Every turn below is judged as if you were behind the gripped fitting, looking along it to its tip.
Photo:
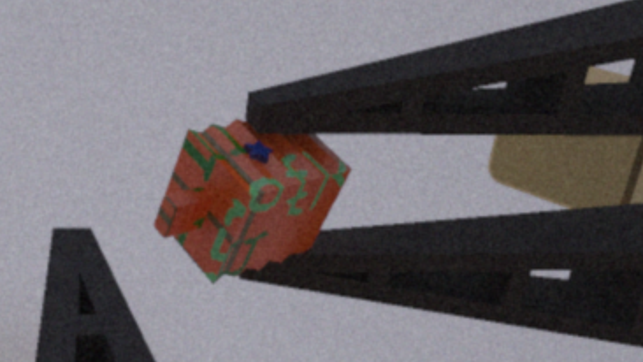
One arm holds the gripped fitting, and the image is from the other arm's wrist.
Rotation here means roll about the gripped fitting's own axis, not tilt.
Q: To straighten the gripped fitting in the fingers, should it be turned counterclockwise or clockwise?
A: clockwise
